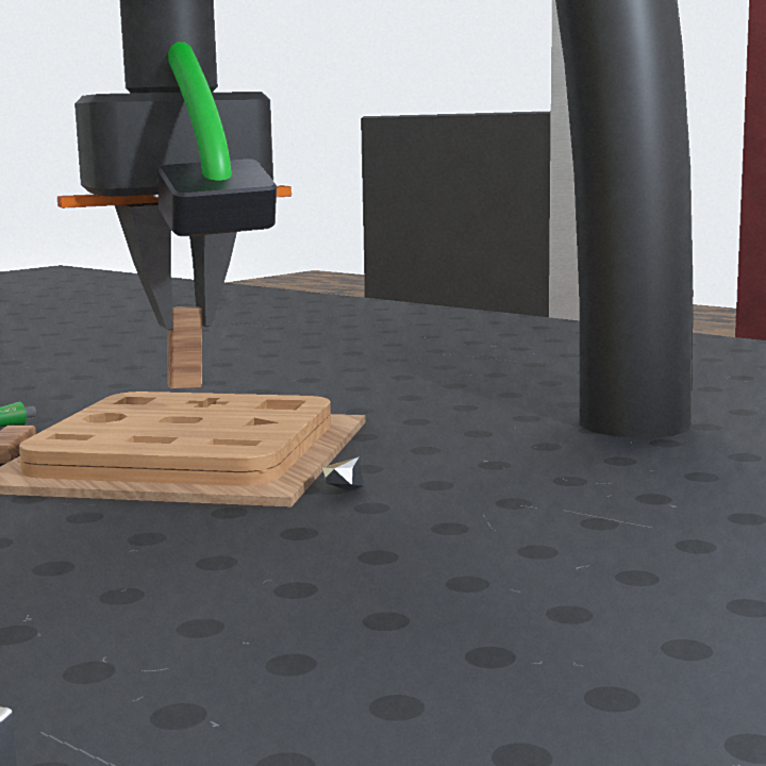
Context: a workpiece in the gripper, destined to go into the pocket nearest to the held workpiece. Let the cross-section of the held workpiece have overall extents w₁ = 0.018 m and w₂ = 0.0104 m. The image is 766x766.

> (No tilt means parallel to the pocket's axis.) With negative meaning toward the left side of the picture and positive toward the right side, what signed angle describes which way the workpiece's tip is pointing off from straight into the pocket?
-3°
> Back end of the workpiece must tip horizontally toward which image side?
Left
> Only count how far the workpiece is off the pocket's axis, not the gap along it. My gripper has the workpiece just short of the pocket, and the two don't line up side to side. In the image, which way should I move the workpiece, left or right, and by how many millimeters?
Left, 3.0 mm
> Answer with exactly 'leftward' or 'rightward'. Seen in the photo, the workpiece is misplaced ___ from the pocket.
rightward
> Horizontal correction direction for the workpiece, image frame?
left
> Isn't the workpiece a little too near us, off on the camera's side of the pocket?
No
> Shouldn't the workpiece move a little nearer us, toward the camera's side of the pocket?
Yes
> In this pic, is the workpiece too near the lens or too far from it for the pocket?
Too far
